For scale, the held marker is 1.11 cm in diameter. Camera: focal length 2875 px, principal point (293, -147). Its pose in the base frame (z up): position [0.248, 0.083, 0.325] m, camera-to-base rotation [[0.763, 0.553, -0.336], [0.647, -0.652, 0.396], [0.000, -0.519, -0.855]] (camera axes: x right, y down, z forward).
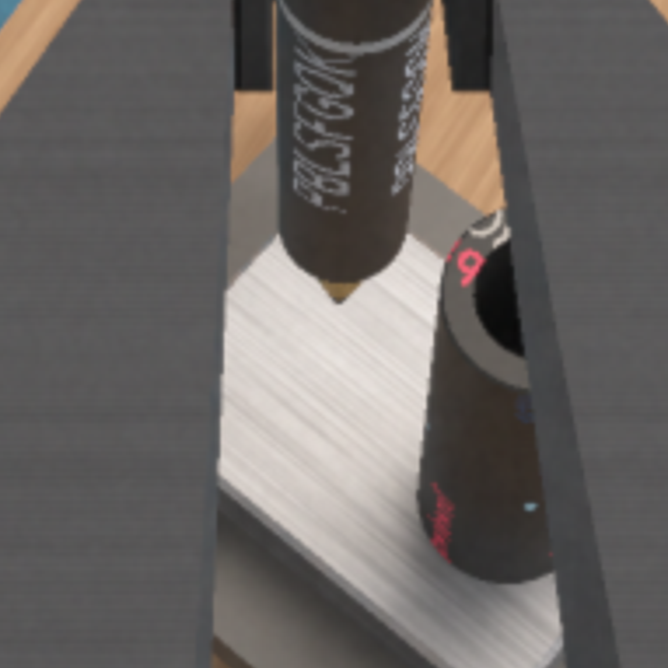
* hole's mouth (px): (543, 296)
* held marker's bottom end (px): (338, 299)
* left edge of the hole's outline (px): (473, 287)
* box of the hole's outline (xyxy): [473, 231, 613, 362]
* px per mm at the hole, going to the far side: 9.9
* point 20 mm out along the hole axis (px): (560, 208)
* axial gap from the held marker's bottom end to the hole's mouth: 0.0071 m
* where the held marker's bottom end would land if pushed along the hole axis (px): (337, 328)
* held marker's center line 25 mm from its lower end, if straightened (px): (342, 184)

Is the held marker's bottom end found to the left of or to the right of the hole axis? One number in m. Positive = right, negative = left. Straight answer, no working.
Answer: -0.0188

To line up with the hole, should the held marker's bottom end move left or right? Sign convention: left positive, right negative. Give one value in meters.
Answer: -0.0188

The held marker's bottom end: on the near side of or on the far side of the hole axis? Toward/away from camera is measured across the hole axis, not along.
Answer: near side

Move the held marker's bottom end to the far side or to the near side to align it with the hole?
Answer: far side

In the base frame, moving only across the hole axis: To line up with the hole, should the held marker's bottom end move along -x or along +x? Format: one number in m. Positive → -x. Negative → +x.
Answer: -0.0127

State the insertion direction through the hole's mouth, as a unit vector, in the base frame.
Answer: [0.00, 0.00, -1.00]

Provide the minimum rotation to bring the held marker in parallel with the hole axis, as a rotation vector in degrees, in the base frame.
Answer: [-4, -3, 0]

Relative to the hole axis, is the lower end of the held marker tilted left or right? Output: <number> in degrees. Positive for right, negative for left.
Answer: -1

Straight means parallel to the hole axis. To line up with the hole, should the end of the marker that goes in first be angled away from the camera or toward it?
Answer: toward

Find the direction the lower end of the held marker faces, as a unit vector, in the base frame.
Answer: [-0.06, 0.06, -1.00]
